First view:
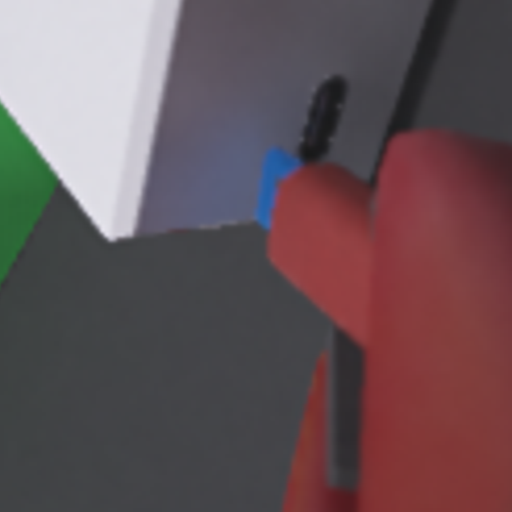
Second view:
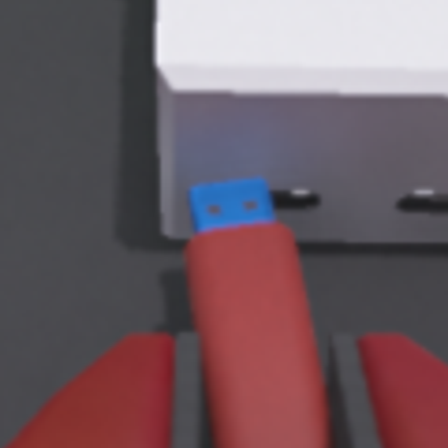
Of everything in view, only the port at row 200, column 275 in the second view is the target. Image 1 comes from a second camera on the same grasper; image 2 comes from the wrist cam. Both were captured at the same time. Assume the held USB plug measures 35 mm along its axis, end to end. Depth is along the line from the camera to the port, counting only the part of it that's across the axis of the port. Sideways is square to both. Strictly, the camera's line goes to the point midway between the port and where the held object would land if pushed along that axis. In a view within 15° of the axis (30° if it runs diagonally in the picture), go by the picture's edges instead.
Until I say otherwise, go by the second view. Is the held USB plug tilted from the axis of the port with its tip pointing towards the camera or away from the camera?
away
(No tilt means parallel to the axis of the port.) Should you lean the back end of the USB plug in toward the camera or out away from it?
away
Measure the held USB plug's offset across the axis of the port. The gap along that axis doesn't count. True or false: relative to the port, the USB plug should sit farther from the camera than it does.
True
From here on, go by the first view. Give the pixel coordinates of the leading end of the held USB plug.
(269,185)
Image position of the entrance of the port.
(322,121)
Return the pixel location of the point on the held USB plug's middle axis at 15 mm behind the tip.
(355,254)
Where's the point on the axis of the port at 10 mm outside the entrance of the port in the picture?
(381,173)
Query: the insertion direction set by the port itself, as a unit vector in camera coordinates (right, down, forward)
[-0.55, -0.60, 0.58]
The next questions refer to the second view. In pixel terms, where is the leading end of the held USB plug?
(227,186)
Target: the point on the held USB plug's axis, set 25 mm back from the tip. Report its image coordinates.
(267,414)
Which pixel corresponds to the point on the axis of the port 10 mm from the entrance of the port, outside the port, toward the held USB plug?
(277,284)
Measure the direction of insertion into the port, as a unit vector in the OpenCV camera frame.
[0.01, -0.95, 0.31]
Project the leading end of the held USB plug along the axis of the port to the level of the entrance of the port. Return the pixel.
(227,169)
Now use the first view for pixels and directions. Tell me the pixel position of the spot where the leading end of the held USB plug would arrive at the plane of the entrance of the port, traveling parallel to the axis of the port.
(258,174)
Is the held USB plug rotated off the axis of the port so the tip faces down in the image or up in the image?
down
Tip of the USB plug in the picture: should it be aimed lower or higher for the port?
higher
